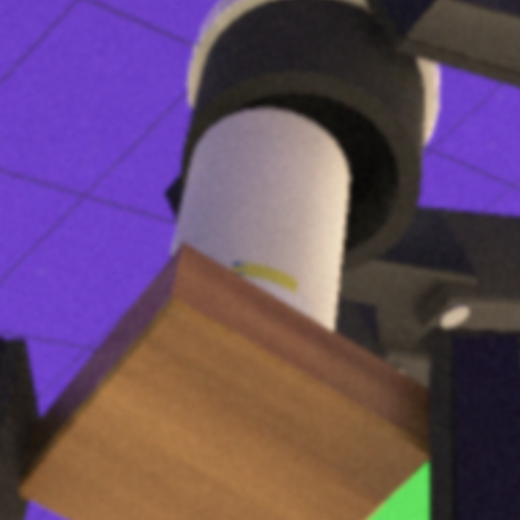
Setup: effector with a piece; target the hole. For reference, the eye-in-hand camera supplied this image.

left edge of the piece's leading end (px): (191, 165)
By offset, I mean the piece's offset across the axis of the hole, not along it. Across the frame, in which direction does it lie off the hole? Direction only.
left
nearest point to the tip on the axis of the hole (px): (300, 188)
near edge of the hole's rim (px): (314, 93)
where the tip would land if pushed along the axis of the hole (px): (271, 168)
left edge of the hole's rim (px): (203, 162)
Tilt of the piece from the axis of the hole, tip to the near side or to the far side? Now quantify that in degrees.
0°
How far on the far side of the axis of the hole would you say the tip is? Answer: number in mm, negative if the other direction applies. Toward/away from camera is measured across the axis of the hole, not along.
-0.8
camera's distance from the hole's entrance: 21.5 cm
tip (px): (269, 177)
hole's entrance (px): (301, 178)
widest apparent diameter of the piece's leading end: 158 px
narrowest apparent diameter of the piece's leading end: 131 px
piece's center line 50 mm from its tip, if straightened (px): (222, 464)
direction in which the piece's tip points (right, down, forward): [0.03, -0.63, 0.78]
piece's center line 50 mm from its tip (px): (222, 464)
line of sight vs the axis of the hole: 33°
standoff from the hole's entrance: 2.1 mm
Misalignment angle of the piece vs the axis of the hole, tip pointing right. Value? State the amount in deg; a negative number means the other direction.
0
